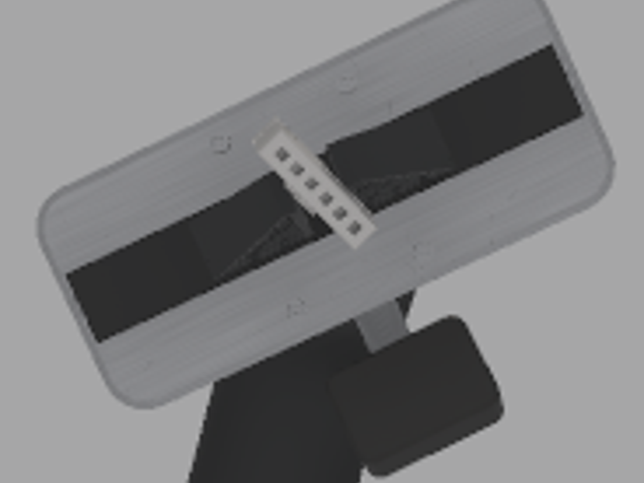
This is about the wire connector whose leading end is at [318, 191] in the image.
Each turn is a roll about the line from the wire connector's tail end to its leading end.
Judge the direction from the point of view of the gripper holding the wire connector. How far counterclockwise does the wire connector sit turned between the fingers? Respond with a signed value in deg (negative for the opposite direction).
-19

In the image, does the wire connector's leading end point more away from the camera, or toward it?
Toward
